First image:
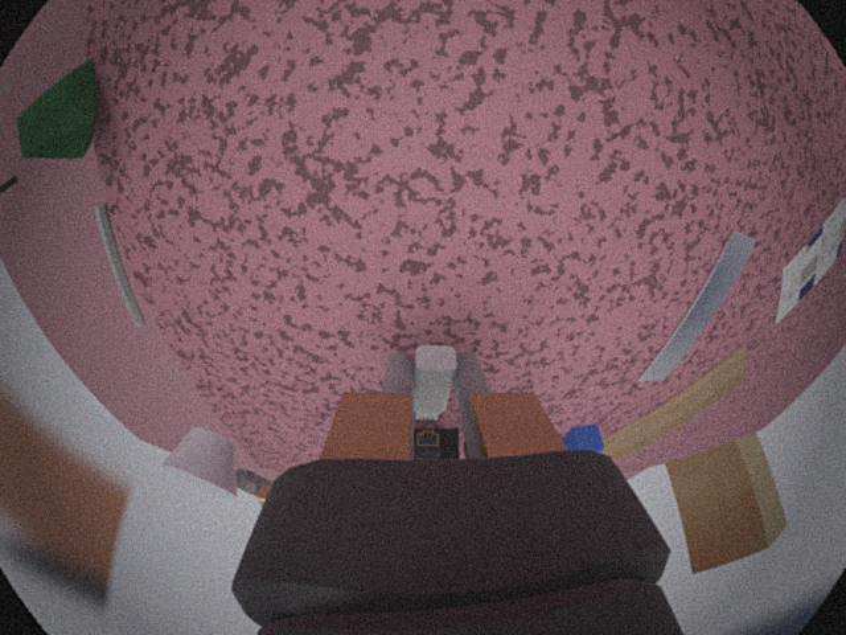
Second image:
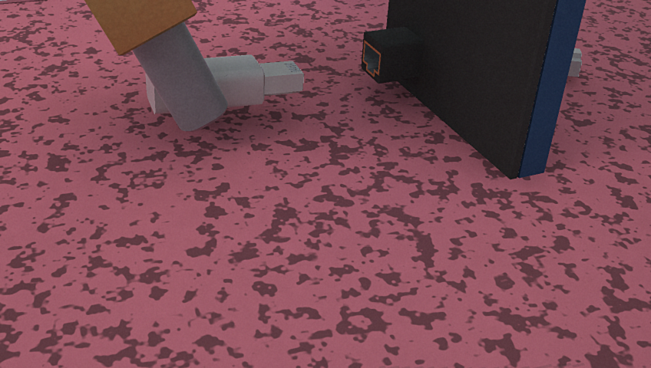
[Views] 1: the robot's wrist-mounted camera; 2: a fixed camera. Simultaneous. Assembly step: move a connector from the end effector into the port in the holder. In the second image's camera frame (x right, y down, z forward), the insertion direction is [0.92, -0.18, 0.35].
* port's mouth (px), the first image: [428, 439]
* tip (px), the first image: [426, 414]
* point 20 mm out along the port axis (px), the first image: [429, 425]
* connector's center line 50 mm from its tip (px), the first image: [435, 360]
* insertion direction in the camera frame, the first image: [-0.03, 0.73, 0.68]
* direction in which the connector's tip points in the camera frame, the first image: [-0.07, 0.70, 0.71]
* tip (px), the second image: [298, 75]
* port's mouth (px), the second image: [371, 57]
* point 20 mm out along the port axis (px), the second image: [322, 64]
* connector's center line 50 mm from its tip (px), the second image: [156, 88]
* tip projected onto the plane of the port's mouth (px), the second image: [374, 65]
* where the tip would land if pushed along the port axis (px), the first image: [424, 436]
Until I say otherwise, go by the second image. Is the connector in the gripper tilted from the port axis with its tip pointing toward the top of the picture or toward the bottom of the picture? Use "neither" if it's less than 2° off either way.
down
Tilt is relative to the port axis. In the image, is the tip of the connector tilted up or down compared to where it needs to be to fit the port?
down
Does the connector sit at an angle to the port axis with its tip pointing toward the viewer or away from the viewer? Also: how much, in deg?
toward, 1°
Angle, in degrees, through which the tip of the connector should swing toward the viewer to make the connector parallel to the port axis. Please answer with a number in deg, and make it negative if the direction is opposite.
-1
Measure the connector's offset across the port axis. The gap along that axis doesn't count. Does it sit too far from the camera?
No.
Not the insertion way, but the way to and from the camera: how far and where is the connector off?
1.3 mm too close to the camera
